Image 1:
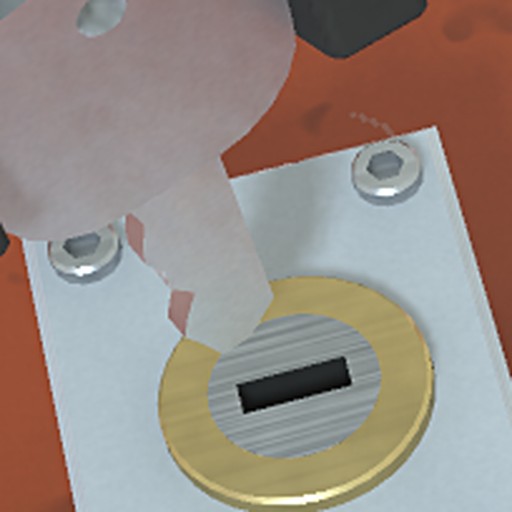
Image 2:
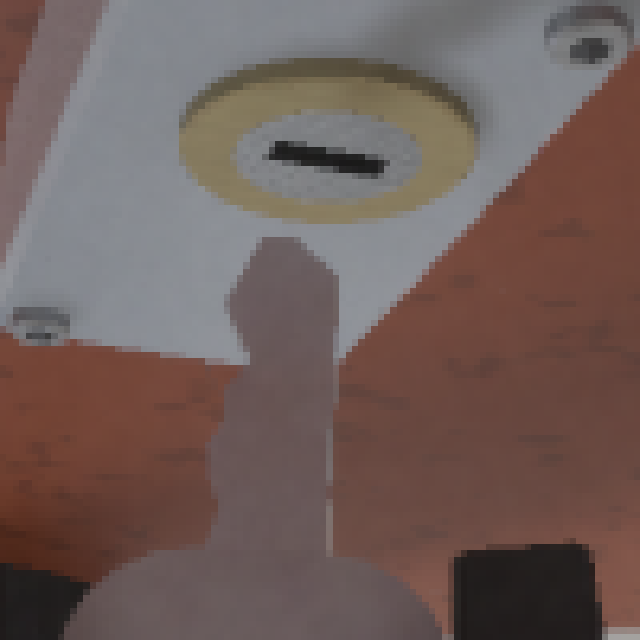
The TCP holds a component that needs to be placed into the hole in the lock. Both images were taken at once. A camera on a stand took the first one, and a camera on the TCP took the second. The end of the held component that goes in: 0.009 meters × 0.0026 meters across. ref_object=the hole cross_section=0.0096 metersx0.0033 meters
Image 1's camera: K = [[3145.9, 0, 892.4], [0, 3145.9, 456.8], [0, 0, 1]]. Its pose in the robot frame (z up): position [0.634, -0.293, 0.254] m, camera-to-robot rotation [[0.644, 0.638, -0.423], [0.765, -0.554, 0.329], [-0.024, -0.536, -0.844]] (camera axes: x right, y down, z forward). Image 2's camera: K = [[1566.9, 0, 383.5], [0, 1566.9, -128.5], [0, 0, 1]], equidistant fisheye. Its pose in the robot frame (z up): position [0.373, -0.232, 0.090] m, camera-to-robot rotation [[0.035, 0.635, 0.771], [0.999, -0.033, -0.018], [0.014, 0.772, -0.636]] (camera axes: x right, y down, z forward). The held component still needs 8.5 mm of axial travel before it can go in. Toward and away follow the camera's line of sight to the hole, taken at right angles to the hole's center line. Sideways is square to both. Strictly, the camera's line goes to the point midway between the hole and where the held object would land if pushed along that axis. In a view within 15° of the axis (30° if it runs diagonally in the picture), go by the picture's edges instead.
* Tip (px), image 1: (228, 335)
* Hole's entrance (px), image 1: (294, 385)
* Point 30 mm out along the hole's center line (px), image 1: (223, 172)
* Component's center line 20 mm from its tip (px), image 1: (172, 201)
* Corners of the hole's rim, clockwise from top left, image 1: (236, 384), (344, 356), (352, 385), (243, 414)
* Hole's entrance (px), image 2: (327, 159)
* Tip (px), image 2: (280, 244)
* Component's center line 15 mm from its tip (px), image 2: (269, 433)
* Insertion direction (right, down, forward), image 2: [-0.01, -0.77, 0.64]
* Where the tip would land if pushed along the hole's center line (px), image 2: (283, 147)
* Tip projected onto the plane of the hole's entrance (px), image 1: (248, 391)

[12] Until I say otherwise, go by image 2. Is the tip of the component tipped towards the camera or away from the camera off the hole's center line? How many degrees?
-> Towards, 2 degrees

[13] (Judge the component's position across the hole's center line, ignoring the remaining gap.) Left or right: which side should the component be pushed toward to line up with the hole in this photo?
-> right

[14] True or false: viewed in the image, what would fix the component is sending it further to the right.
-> True

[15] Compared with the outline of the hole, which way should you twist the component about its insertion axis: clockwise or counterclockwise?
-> Twist it clockwise.

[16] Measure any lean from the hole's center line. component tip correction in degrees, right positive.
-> -2

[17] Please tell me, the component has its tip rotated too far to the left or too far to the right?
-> Too far to the right.

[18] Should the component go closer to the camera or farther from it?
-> Farther

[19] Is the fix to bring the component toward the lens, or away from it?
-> Away from the lens, 1.8 mm.
